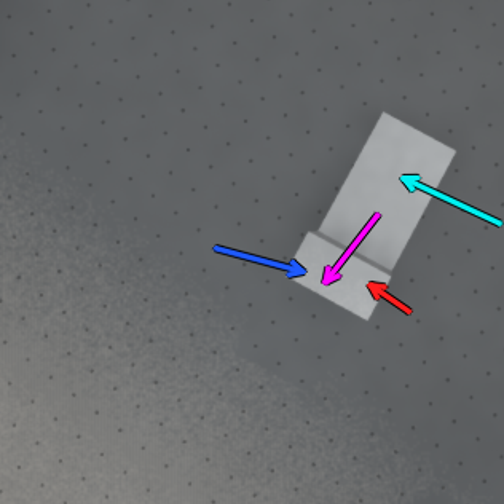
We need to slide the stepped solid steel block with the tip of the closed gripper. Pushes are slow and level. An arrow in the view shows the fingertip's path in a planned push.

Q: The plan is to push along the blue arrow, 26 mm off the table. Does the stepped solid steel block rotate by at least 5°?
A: Yes
